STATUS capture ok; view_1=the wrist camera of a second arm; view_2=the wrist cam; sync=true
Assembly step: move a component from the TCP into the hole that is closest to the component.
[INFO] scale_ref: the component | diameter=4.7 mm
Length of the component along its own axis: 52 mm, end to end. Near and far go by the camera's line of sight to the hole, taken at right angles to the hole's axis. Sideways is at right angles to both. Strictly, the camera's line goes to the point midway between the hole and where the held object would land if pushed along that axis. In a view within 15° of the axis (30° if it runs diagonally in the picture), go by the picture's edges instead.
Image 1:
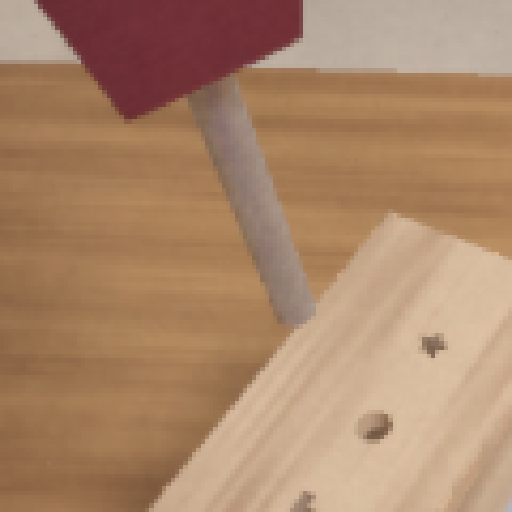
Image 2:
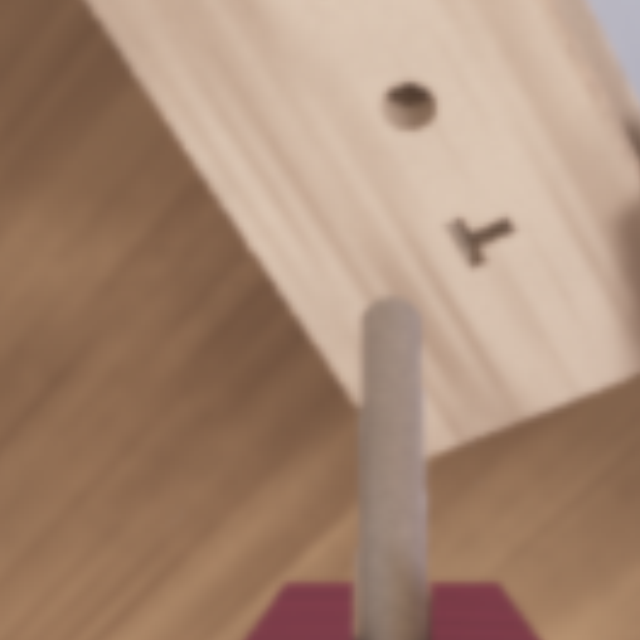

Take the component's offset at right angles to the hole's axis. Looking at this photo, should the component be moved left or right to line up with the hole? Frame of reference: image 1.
It should be moved right.
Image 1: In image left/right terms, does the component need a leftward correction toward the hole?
No
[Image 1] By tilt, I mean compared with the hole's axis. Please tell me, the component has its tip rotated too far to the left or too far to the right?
Too far to the left.
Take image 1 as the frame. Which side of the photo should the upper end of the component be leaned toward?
The left.
